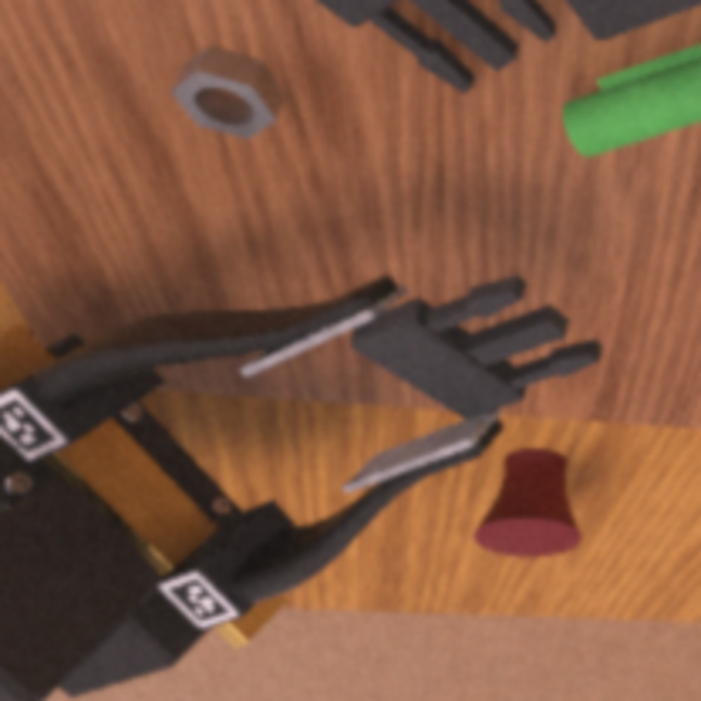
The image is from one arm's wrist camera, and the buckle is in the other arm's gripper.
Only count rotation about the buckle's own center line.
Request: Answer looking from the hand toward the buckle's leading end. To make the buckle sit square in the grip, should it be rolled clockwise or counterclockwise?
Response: Counterclockwise
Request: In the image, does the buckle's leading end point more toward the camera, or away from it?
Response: Toward
